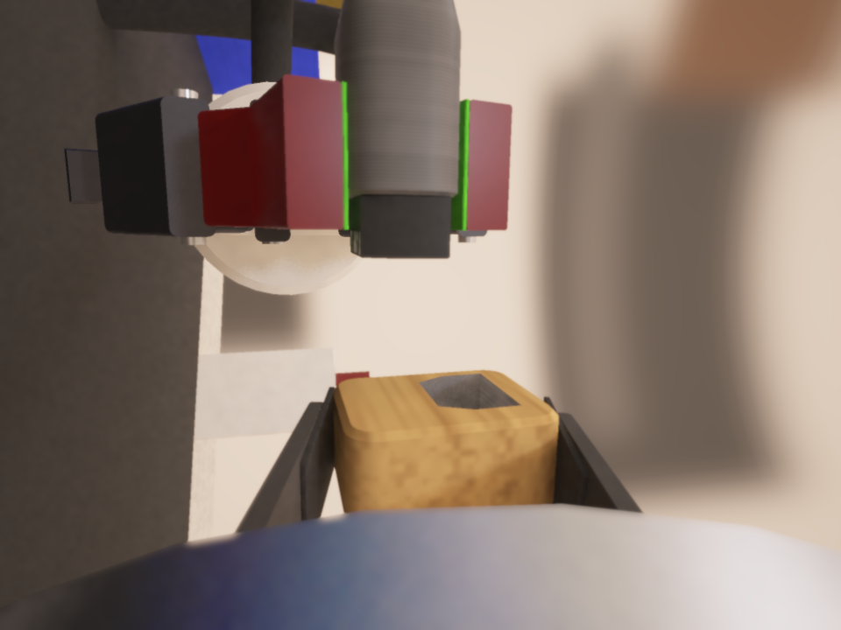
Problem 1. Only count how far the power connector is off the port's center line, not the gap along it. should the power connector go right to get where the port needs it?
yes
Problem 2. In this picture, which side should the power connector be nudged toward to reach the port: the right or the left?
It should be nudged toward the right.
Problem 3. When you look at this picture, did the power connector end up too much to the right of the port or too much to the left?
left
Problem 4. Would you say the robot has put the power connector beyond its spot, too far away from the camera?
No
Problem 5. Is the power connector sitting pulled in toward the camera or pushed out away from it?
Pulled in toward the camera, 4 mm.
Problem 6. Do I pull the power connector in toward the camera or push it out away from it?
Push it out away from the camera, 4 mm.
